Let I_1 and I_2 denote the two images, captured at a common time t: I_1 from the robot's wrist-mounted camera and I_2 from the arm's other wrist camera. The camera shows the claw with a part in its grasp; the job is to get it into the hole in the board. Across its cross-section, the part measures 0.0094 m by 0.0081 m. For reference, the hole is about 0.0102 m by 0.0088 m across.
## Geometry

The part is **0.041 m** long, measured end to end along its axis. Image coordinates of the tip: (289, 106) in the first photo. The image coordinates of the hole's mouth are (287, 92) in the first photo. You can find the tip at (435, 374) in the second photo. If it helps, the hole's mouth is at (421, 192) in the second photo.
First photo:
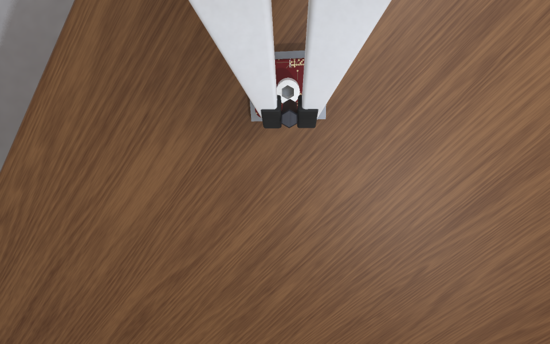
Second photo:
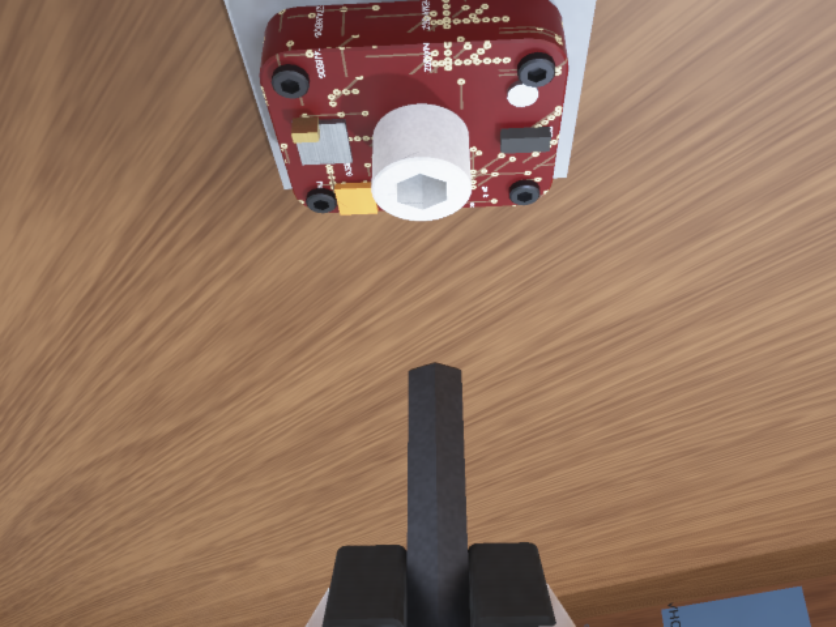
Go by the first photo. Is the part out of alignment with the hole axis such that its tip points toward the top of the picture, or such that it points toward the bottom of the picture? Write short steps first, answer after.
Tip at (289, 106)
30 mm back along its center line: (289, 115)
If it were straight, that would be at (289, 118)
The difference has a component of 3.2 px toward the top of the picture
At about 1.87 px/mm, that's 3.2 / 1.87 = 1.7 mm
Its tail end leans asin(1.7 / 30) = 3° that way, so its tip points toward the bottom of the picture
=> Down
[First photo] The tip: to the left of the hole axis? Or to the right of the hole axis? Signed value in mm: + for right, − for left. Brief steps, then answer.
Tip at (289, 106), hole at (287, 92)
Gap along the axis ≈ 33.6 mm
Pushed straight in, it lands at (290, 96)
Its miss has a component of 2.5 px right
Scale that way ≈ 1.39 px/mm
Offset = 2.5 / 1.39 = 1.8 mm
=> 1.8
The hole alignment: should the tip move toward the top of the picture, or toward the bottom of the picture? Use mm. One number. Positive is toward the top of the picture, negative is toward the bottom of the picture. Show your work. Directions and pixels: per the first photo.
Tip at (289, 106), hole at (287, 92)
Gap along the axis ≈ 33.6 mm
Pushed straight in, it lands at (290, 96)
Its miss has a component of 4.2 px toward the bottom of the picture
Scale that way ≈ 1.41 px/mm
Offset = 4.2 / 1.41 = 3.0 mm
=> 3.0
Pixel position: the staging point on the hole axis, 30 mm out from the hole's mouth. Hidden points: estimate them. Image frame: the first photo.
(287, 100)
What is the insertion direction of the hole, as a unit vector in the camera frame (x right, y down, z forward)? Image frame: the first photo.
[0.05, -0.41, 0.91]
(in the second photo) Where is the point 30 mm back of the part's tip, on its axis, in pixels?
(437, 570)
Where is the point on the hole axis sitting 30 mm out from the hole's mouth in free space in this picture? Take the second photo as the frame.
(423, 345)
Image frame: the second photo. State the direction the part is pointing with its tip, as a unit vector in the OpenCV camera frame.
[0.00, -0.84, 0.55]
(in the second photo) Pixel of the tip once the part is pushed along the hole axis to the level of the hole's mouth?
(431, 202)
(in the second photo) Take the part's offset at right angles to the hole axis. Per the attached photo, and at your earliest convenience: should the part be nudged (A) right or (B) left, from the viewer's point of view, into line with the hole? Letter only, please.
B
